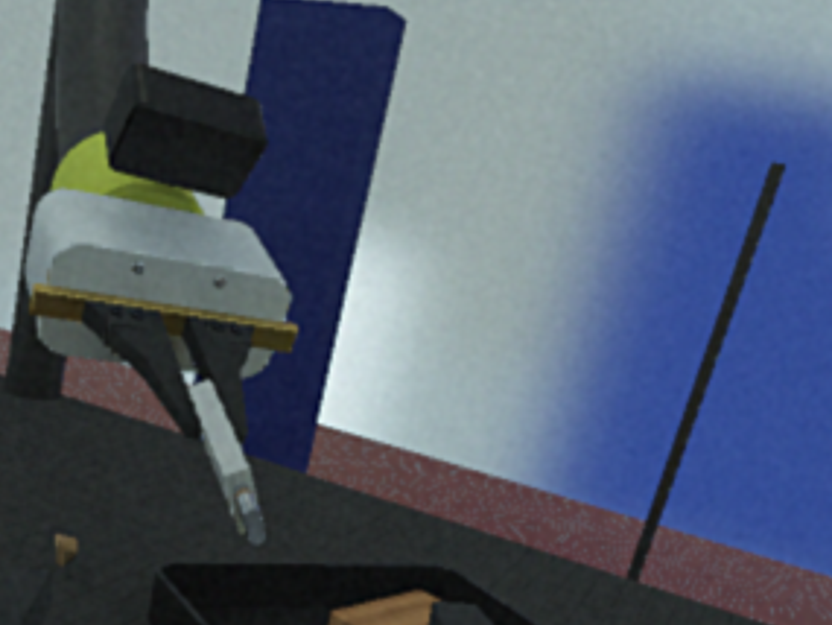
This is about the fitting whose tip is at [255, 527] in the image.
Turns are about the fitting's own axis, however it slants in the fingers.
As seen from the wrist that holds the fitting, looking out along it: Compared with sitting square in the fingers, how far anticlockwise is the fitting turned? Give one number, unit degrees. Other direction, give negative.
-29.2
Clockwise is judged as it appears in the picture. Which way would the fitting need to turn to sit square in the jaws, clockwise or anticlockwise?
clockwise
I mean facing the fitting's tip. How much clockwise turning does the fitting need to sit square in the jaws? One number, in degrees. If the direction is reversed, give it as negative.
29.2
